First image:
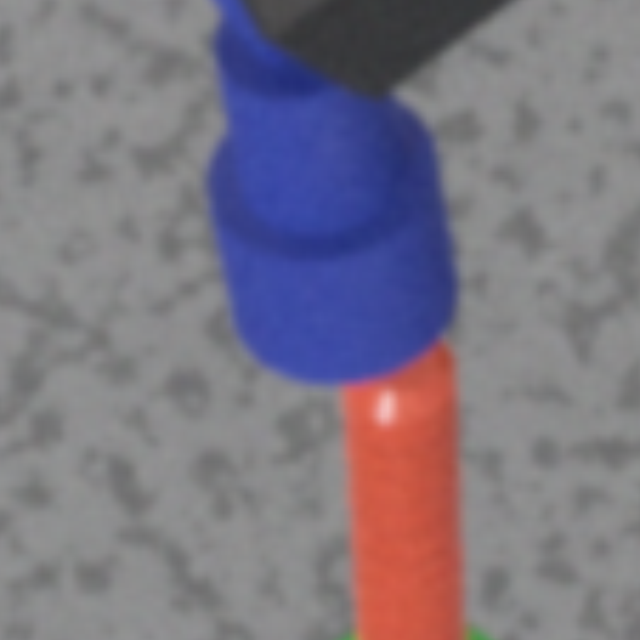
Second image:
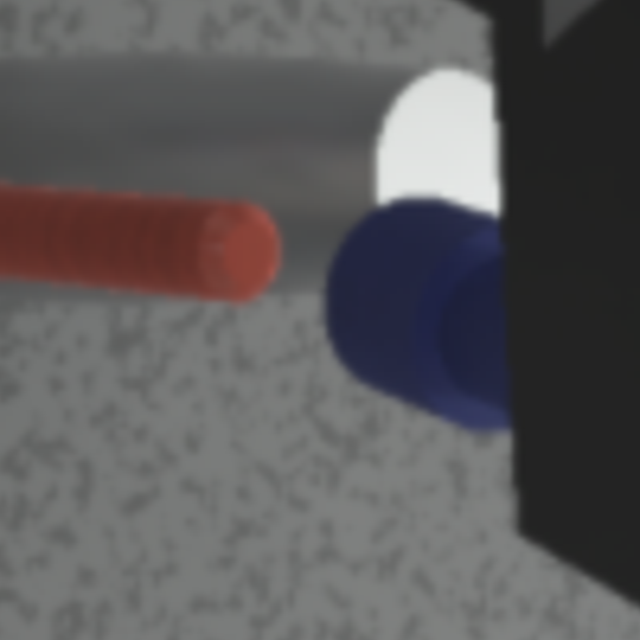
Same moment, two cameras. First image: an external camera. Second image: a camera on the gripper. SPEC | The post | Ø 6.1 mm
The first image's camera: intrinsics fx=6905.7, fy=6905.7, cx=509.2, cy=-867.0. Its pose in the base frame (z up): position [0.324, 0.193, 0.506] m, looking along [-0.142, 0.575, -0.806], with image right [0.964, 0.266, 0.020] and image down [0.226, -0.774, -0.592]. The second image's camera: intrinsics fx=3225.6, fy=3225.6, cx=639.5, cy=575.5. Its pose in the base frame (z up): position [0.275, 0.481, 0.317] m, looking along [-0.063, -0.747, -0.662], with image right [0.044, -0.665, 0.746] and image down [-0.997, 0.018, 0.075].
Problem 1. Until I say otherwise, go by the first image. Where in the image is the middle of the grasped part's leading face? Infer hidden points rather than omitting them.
(346, 300)
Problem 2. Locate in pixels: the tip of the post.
(398, 361)
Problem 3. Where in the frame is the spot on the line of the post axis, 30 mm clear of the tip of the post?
(383, 53)
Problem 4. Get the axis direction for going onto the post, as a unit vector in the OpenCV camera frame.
[0.01, 0.65, 0.76]
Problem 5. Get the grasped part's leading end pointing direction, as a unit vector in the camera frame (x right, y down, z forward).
[0.11, 0.77, 0.63]
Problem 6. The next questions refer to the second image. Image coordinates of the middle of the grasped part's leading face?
(409, 294)
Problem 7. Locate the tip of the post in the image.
(249, 253)
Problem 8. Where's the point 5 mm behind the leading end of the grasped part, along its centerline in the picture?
(455, 311)
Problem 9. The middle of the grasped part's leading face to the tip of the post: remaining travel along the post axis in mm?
11.0 mm
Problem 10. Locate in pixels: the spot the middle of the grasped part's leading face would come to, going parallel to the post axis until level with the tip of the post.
(291, 282)
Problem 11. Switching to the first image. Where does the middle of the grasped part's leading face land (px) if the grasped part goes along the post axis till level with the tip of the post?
(352, 408)
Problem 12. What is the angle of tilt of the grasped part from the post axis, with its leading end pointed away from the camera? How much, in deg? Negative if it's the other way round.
-10
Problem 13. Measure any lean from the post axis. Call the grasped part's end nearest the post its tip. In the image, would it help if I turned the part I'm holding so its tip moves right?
No
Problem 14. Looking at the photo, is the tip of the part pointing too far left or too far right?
It's pointing too far right.
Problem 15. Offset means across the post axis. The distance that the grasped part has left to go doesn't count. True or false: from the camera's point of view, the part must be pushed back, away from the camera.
True
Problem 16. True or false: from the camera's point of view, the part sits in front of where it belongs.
True
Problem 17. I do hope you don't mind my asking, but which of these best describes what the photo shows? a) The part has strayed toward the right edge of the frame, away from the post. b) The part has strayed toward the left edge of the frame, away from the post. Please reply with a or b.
b
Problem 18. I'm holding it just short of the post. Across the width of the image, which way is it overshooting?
To the left.
